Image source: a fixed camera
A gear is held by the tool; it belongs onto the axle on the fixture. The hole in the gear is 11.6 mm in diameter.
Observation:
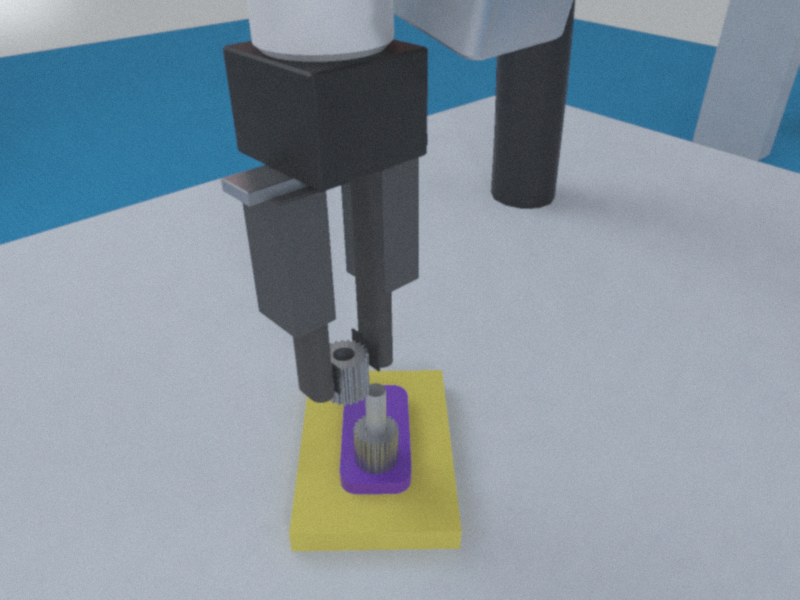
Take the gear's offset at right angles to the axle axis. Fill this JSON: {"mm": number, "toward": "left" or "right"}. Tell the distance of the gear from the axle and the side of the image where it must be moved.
{"mm": 15, "toward": "right"}
